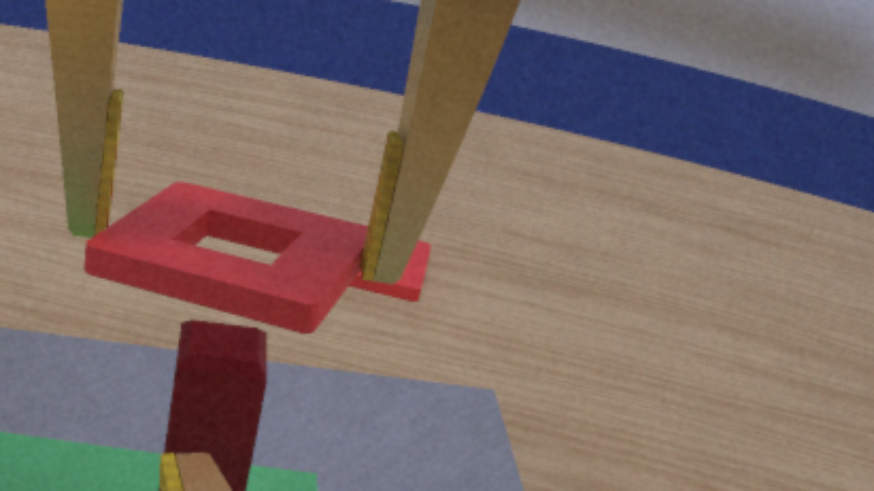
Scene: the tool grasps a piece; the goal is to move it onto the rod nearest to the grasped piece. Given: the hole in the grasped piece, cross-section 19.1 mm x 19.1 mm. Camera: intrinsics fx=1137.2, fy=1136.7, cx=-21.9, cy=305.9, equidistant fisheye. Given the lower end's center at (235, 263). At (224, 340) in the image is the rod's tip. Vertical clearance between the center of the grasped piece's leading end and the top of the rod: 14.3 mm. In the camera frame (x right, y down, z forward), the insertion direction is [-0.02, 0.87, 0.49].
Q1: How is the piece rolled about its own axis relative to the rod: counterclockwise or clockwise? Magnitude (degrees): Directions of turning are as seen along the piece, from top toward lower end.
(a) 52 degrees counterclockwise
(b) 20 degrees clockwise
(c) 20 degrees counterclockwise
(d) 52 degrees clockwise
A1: b
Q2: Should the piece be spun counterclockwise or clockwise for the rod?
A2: Counterclockwise
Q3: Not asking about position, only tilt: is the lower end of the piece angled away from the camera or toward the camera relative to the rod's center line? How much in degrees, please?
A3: 4 degrees toward
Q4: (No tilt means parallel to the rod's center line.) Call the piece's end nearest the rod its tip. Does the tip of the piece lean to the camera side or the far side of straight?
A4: It leans to the camera side, by 4°.
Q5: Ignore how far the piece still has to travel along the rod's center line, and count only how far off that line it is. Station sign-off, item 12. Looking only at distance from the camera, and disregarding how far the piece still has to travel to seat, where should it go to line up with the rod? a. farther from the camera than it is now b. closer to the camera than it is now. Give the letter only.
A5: b
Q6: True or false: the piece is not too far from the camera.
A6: False
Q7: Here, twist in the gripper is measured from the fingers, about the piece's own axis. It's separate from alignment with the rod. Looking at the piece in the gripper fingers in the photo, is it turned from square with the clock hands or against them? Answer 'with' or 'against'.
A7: with
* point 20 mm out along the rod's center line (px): (238, 245)
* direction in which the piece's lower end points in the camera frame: [-0.03, 0.90, 0.43]
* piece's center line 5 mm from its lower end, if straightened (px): (238, 239)
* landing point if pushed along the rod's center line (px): (225, 329)
